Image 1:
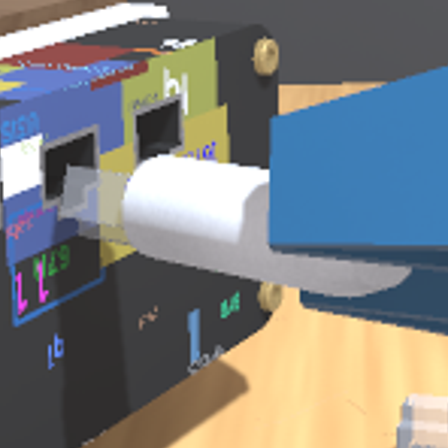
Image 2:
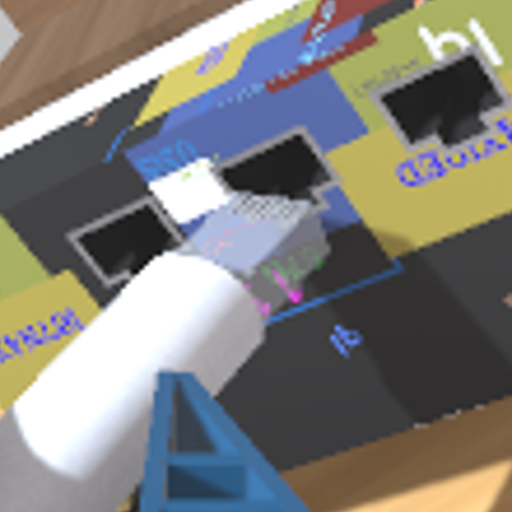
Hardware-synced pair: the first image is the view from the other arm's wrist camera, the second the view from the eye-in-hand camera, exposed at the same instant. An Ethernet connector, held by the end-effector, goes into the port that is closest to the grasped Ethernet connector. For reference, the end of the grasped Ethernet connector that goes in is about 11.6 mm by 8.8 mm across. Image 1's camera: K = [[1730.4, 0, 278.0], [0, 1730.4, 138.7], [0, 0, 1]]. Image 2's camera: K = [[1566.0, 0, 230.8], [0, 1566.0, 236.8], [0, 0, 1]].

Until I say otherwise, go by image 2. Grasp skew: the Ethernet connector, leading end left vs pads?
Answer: no
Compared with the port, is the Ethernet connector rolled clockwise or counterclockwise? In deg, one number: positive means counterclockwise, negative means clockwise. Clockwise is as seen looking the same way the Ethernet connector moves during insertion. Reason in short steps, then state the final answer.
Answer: Across its leading end, its midline runs from (271, 187) to (292, 249)
Matched to the port, that would run from (262, 188) to (302, 249)
So it's rolled about 18° clockwise
Answer: -18
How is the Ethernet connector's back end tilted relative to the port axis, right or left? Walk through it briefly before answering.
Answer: Leading end at (282, 218)
30 mm back along its center line: (126, 389)
If it were straight, that would be at (214, 388)
The difference has a component of 82.2 px left
At about 9.86 px/mm, that's 82.2 / 9.86 = 8.3 mm
Its back end leans asin(8.3 / 30) = 16° that way, so its leading end points right
Answer: left
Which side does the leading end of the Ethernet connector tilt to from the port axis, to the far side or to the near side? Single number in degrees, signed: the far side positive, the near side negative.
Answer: -14
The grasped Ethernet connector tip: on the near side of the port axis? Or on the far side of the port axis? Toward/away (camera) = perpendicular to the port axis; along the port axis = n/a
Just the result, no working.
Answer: far side
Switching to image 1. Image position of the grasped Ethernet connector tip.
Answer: (98, 195)
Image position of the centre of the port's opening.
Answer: (70, 166)
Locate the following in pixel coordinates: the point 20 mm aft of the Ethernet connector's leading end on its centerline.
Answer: (193, 212)
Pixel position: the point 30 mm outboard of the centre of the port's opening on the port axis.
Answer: (270, 189)
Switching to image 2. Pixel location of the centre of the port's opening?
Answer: (275, 175)
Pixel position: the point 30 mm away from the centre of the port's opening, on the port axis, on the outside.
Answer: (207, 335)
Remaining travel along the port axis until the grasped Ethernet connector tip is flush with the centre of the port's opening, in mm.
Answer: 4.3 mm
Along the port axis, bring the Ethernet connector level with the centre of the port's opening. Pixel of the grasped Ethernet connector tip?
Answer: (290, 198)
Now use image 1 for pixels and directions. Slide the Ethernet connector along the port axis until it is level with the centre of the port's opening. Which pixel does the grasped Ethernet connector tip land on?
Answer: (71, 191)
